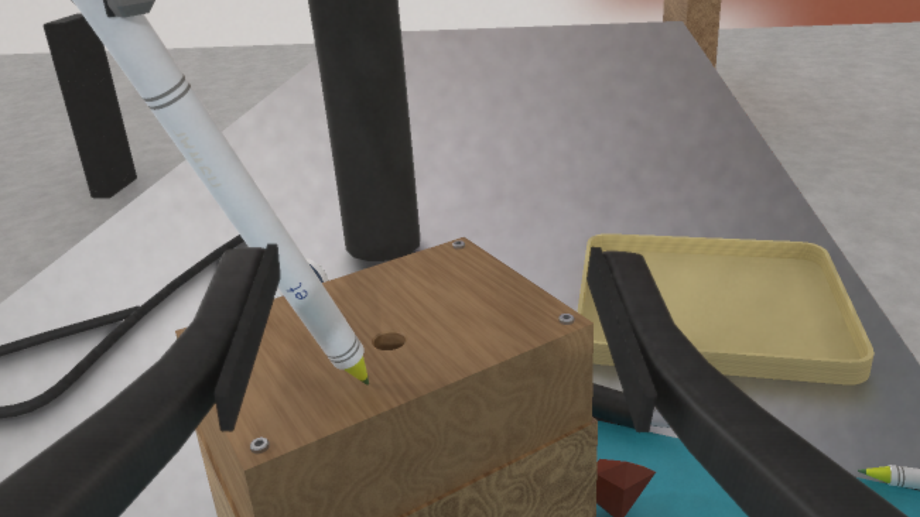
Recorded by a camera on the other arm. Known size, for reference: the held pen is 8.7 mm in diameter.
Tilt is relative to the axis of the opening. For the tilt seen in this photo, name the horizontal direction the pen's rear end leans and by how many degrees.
Left, 18.3°
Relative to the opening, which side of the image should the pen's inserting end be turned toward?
Left
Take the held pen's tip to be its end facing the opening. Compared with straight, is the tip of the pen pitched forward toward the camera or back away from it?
The tip is pitched back away from the camera.
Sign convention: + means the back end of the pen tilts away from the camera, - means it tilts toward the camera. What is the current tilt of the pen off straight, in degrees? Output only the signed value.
-12.5
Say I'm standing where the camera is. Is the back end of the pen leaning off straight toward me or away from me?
Toward
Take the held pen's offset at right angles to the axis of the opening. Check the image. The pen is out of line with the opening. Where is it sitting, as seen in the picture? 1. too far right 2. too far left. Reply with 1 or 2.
2
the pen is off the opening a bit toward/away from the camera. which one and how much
toward, 19.3 mm
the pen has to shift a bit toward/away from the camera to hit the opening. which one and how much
away, 19.3 mm
